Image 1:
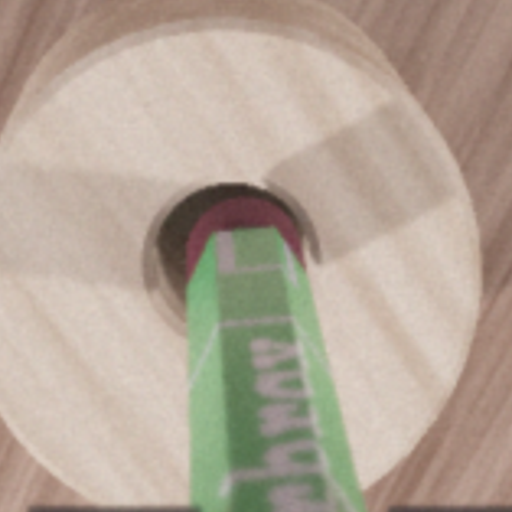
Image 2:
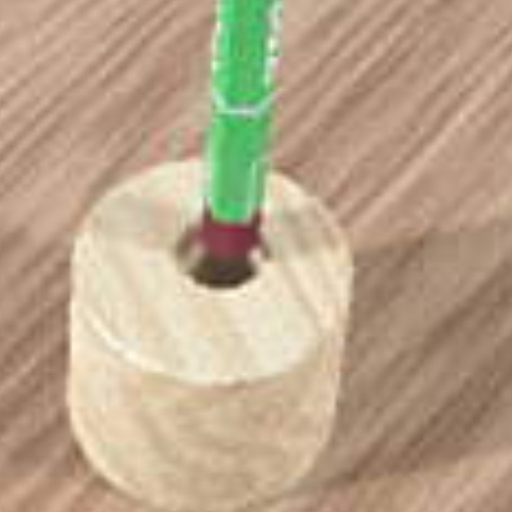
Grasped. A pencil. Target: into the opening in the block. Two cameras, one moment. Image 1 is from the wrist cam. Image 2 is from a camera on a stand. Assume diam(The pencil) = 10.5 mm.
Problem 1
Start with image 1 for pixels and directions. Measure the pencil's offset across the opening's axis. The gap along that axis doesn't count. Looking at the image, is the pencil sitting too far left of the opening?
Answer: No
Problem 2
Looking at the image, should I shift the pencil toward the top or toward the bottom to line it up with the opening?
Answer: Shift it toward the bottom of the image.
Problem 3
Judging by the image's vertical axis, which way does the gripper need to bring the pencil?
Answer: Down
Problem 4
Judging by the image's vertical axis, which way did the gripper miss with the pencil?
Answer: Up
